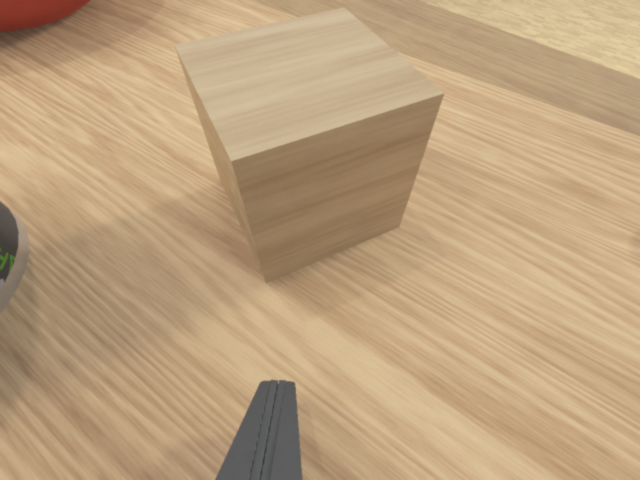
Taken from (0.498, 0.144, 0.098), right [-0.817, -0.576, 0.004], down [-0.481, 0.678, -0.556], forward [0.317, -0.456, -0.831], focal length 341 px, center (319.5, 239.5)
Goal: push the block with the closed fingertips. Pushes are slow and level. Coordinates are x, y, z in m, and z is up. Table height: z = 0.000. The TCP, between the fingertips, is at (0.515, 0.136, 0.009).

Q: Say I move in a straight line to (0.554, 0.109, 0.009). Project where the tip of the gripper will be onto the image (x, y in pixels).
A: (236, 237)

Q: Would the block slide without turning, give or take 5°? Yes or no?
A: Yes
